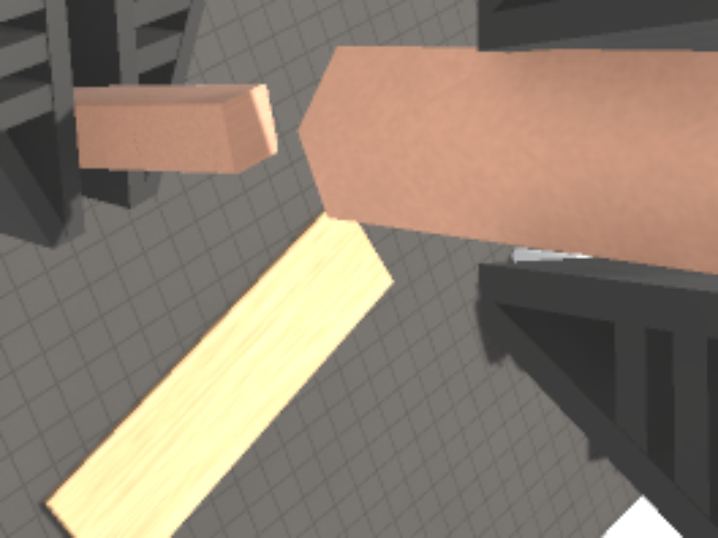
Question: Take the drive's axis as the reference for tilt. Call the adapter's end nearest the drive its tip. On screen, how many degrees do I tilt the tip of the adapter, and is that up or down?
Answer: 3°, down
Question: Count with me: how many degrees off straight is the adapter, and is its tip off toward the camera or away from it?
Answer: 8 degrees, away from the camera.
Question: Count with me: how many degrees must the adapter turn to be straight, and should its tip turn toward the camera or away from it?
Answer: 8 degrees, toward the camera.
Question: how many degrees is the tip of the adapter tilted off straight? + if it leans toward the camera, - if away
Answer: -8°
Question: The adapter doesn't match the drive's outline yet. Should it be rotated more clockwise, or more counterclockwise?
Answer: It should be rotated more counterclockwise.
